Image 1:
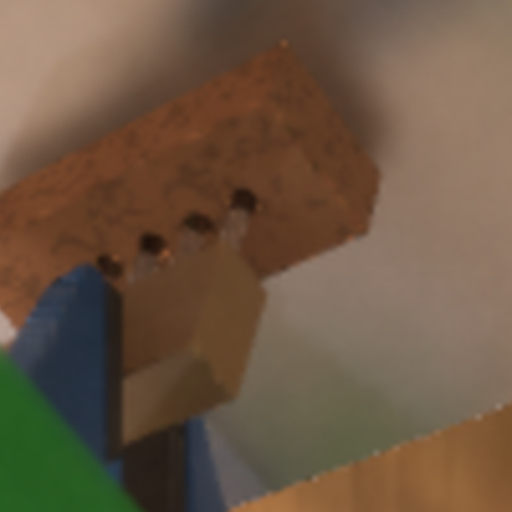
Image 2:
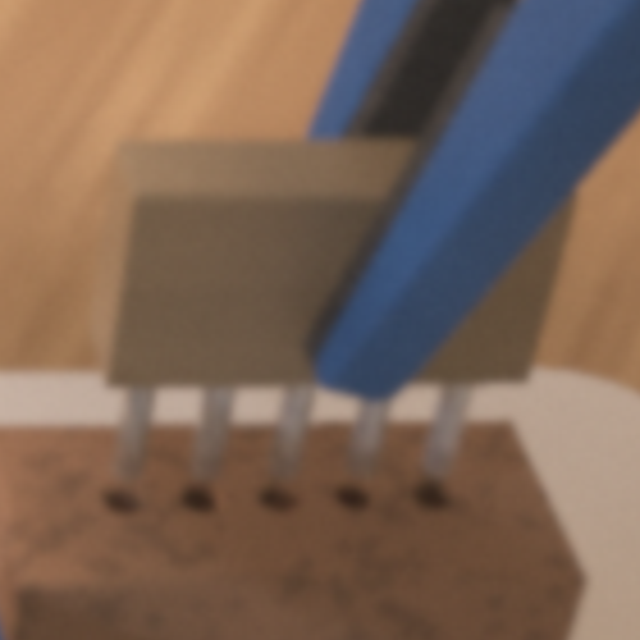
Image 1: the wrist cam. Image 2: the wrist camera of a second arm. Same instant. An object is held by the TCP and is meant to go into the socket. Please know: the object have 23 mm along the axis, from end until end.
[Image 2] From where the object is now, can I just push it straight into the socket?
Yes. It's lined up and straight, so push it straight in.
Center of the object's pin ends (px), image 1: (146,261)
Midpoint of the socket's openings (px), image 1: (152,247)
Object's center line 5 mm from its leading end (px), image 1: (133,294)
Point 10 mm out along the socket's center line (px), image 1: (126,313)
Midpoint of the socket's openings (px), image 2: (278,496)
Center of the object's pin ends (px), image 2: (283,469)
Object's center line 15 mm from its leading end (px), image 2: (322,279)
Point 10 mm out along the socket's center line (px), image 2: (303,373)
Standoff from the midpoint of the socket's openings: 2 mm
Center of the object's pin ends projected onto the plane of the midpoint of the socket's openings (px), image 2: (277,496)
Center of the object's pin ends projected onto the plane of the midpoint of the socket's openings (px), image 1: (151,247)
